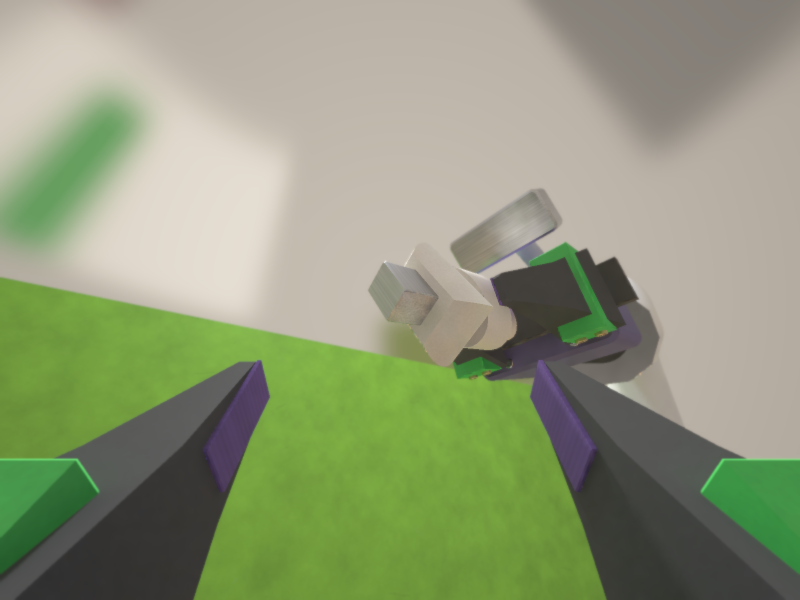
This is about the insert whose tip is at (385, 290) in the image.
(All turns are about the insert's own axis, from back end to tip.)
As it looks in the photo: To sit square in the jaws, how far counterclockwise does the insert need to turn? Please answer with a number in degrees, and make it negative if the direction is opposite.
-27
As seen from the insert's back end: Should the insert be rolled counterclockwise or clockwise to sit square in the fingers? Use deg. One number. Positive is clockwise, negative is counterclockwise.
-27
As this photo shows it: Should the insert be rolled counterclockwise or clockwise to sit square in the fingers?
Clockwise
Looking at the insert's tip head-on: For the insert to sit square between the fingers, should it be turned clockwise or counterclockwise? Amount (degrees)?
27° clockwise
